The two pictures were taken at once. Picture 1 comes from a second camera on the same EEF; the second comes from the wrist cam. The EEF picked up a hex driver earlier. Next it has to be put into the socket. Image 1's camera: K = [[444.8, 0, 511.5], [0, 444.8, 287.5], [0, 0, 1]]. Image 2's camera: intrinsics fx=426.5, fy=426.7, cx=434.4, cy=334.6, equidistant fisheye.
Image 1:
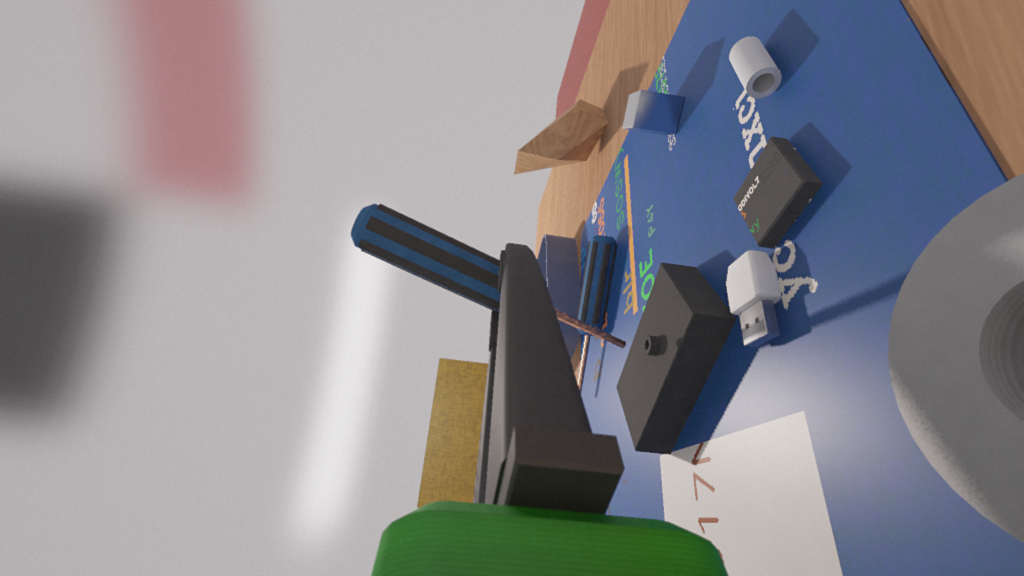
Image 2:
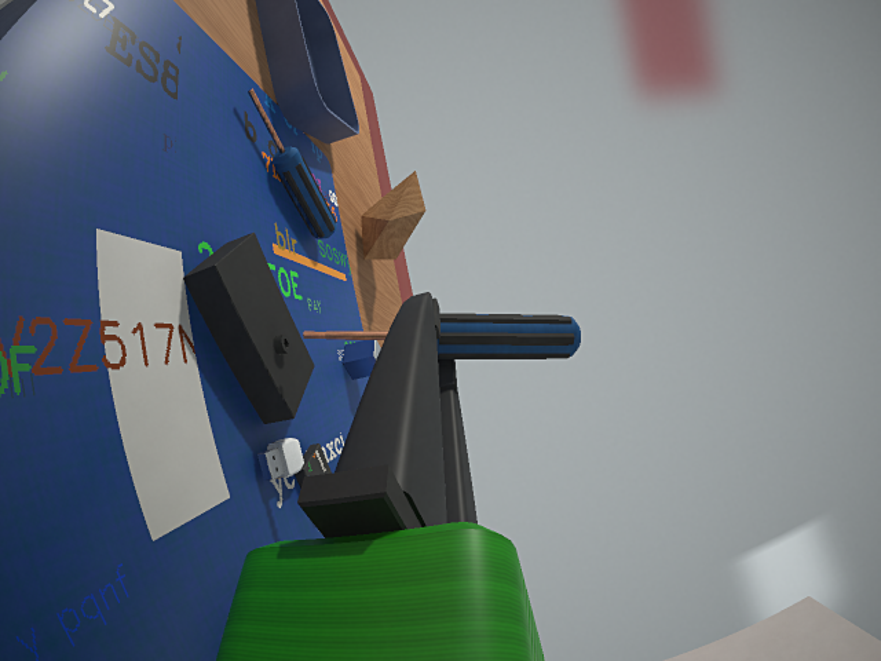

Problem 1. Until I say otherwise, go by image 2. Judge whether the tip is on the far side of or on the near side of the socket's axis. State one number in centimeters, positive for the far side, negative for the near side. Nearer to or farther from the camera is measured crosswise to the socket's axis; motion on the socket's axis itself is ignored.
-0.06
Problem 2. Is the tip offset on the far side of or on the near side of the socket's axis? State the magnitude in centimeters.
near side, 0.06 cm
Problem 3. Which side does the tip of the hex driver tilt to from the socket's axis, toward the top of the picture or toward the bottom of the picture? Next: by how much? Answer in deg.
up, 15°
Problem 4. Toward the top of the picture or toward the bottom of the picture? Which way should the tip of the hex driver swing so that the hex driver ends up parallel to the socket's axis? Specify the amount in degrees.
down, 15°
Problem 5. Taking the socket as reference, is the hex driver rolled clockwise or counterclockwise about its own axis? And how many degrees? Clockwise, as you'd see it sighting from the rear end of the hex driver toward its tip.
Hard to tell from this view: probably between 26° clockwise and 13° counterclockwise. I'd look again from closer, or from another side.
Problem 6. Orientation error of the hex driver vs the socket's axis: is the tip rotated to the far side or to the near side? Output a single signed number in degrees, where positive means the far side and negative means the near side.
-11
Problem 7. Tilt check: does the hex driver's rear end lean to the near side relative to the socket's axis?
no
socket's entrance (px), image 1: (646, 344)
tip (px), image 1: (624, 345)
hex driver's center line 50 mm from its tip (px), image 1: (521, 297)
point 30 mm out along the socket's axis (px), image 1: (578, 336)
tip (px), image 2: (303, 335)
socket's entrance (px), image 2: (286, 343)
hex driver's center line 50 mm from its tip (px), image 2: (419, 335)
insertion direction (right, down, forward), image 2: [-0.96, 0.23, 0.13]
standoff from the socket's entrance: 0.96 cm
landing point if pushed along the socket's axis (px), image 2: (285, 340)
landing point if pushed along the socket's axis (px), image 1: (645, 347)
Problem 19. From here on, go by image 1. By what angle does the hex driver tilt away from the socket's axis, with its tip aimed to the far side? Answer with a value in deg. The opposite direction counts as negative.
8
